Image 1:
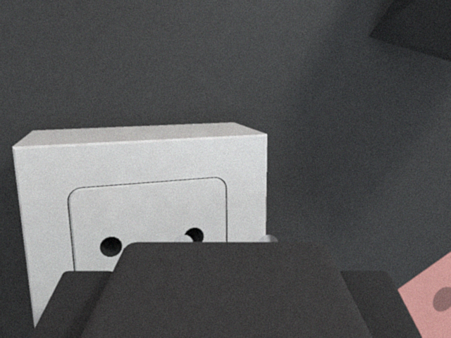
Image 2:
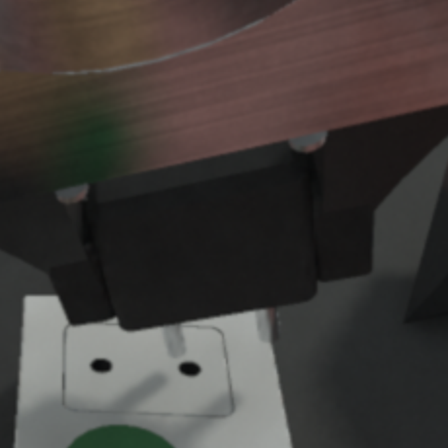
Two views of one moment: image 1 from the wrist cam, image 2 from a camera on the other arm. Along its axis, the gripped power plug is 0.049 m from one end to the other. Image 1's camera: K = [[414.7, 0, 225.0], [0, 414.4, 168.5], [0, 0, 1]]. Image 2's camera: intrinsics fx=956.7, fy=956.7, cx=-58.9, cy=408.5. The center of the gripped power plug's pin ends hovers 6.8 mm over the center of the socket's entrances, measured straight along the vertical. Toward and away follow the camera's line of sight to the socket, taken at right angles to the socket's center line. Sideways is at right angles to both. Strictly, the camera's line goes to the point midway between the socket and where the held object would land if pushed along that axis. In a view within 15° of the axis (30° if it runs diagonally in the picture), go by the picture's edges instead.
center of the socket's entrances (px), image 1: (153, 241)
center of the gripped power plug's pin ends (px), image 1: (225, 242)
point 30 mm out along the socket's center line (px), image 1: (175, 310)
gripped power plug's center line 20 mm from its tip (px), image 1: (226, 294)
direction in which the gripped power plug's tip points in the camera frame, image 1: [0.00, -0.30, 0.96]
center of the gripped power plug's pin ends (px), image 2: (222, 344)
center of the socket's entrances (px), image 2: (145, 367)
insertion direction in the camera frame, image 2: [0.05, 0.69, 0.72]
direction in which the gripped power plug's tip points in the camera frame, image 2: [0.33, 0.62, 0.71]
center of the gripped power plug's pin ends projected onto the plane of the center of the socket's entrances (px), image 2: (217, 367)
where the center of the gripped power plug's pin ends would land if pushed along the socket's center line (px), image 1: (217, 231)
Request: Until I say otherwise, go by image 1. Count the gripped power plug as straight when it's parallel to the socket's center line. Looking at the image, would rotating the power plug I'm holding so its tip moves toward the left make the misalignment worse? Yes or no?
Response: No
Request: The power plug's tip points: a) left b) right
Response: b
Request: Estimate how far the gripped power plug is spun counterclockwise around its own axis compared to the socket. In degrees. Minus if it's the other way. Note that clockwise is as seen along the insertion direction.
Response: 0
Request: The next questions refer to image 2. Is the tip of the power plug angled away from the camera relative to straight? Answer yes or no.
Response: yes
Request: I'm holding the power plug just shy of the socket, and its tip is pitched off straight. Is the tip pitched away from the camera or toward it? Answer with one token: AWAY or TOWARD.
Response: AWAY
